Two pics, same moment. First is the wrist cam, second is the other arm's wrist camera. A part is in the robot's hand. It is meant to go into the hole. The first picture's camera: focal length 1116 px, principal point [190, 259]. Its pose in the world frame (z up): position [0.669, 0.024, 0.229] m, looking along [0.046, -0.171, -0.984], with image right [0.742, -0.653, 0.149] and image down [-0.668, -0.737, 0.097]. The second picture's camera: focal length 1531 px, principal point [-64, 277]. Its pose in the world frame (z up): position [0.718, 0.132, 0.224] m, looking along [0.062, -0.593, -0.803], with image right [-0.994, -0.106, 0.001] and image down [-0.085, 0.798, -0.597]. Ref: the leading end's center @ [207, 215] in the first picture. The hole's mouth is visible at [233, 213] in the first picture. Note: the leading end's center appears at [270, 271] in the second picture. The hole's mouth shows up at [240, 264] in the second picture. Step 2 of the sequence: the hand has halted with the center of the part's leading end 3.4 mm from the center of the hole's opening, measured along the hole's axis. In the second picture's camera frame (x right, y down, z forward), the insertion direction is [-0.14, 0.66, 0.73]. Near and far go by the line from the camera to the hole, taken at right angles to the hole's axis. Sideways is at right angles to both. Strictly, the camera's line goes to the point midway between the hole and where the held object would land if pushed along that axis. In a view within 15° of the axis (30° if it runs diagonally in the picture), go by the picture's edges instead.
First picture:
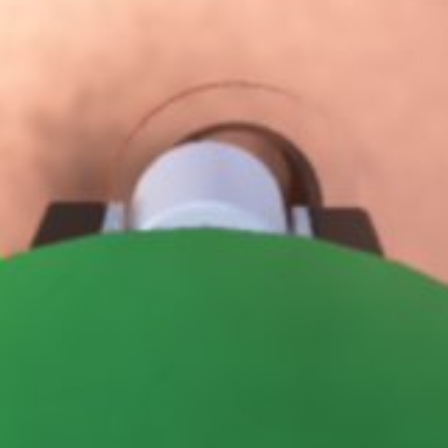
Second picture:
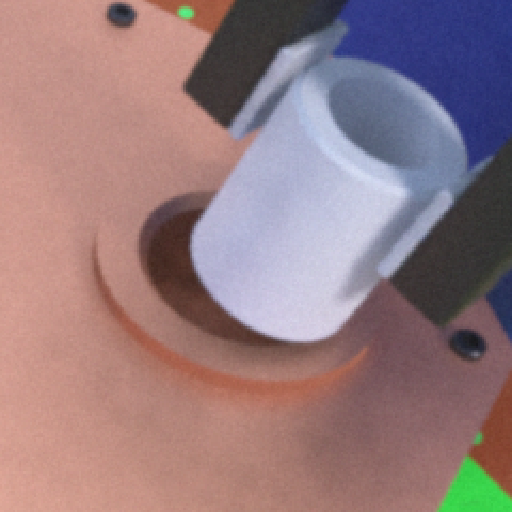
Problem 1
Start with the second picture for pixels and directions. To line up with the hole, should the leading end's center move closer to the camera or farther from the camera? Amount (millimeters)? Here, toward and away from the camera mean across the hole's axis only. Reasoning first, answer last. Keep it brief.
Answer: The second picture: leading end at [270, 271], hole at [240, 264]
The first picture: leading end at [207, 215], hole at [233, 213]
Let g be the gap along the axis, d the offset away from the second picture's camera, and s the offset to the right in the second picture
s ≈ 4.4 mm
In the second picture it looks 0.8 mm out along the axis: 0.73 g + 0.69 d - 0.01 s = 0.8
In the first picture it looks -2.2 mm out along the axis: 0.27 g + 0.93 d - 0.23 s = -2.2
Solving: g = 3.3 mm, d = -2.2 mm
Answer: farther, 2.2 mm
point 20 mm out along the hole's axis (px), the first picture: [254, 242]
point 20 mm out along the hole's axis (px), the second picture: [282, 167]
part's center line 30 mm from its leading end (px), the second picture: [379, 128]
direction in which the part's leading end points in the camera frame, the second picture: [-0.31, 0.62, 0.72]
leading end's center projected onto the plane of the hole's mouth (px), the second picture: [263, 286]
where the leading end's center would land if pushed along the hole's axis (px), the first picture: [204, 210]
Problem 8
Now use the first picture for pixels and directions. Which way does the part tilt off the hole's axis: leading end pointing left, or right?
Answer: right
